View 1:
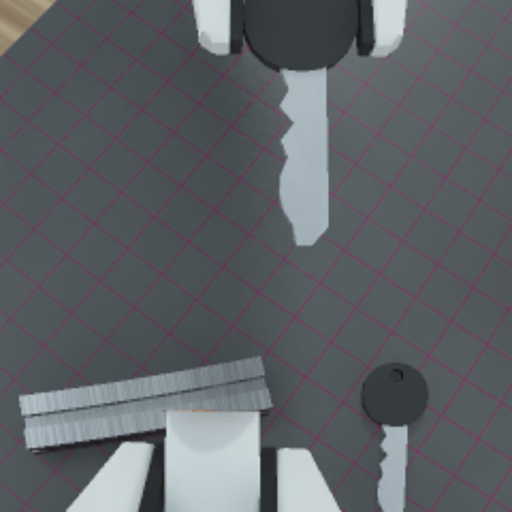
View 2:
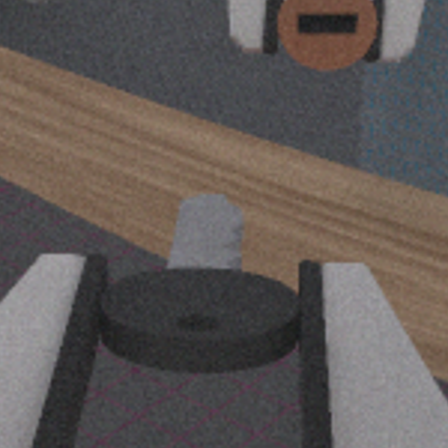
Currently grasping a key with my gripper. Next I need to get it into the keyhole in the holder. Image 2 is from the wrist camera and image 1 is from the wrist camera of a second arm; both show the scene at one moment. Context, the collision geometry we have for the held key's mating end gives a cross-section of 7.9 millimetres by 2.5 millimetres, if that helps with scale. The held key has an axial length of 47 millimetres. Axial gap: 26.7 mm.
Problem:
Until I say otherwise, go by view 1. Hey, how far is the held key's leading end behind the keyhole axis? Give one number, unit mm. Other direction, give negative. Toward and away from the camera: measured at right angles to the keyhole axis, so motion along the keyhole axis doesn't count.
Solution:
16.4

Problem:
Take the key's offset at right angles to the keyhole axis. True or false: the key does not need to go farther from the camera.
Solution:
True

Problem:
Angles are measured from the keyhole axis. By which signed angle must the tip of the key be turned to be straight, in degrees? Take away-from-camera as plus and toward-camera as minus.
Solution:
-7.6°

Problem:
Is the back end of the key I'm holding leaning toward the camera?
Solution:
Yes.

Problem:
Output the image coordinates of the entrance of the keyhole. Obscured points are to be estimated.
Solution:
x=212, y=412

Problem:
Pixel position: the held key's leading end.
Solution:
x=303, y=246

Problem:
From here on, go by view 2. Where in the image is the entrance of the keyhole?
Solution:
x=327, y=23

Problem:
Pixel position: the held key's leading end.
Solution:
x=214, y=203

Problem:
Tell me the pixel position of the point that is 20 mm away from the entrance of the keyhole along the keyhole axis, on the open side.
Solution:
x=333, y=71

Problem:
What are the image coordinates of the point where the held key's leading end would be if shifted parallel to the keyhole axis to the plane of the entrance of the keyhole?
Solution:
x=222, y=124

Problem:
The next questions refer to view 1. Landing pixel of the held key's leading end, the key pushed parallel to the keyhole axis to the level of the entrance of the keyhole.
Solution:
x=306, y=415

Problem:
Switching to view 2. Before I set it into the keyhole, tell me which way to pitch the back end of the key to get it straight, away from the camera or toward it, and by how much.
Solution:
Away from the camera by 7.6°

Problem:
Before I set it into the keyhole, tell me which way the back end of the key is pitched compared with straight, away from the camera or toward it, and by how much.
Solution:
Toward the camera by 7.6°
